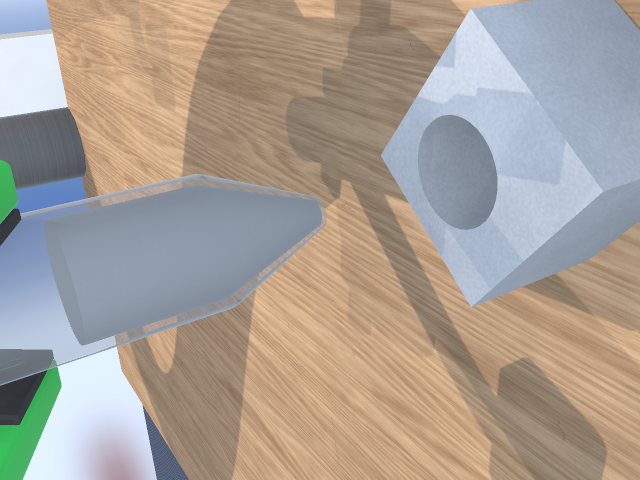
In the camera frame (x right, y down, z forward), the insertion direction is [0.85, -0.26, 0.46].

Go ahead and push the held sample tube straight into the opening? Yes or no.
Yes. It's lined up and straight, so guide it straight in.

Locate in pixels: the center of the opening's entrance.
(454, 173)

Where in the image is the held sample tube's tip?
(318, 212)

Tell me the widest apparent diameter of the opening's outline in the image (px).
117 px

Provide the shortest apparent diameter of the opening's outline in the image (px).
76 px

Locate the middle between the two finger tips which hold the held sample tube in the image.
(6, 286)

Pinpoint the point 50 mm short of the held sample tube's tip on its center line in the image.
(28, 293)

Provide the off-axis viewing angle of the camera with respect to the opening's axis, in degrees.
50°

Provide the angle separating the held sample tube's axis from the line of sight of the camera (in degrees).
62°

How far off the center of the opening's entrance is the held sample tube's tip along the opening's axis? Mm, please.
32.4 mm

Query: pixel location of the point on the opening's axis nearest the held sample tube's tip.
(318, 211)

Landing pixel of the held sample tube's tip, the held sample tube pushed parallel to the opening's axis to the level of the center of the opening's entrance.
(454, 174)
